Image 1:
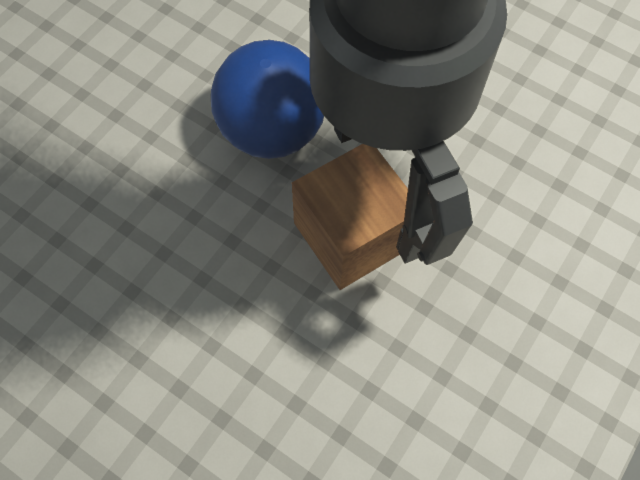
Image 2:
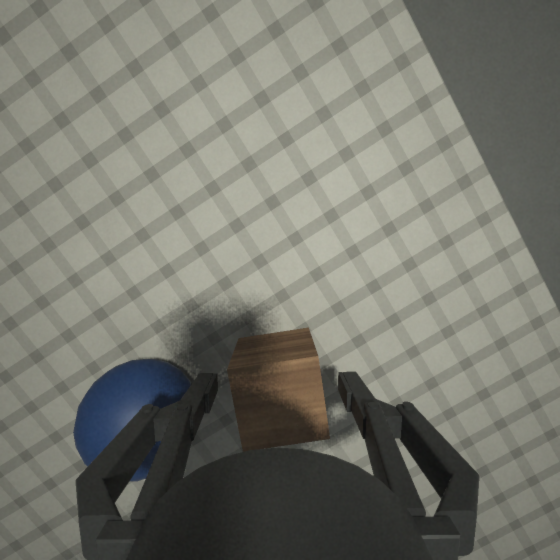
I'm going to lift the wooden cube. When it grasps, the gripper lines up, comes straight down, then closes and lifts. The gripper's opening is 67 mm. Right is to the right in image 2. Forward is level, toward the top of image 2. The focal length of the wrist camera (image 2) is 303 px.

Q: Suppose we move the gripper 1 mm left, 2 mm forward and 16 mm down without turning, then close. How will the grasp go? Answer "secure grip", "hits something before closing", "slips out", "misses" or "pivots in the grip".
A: secure grip

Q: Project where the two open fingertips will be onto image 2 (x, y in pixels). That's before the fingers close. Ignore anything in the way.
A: [221, 366] and [331, 365]

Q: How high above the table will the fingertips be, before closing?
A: 29 mm

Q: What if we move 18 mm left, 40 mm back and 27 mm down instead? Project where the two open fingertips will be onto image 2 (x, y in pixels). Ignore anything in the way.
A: [199, 418] and [300, 417]
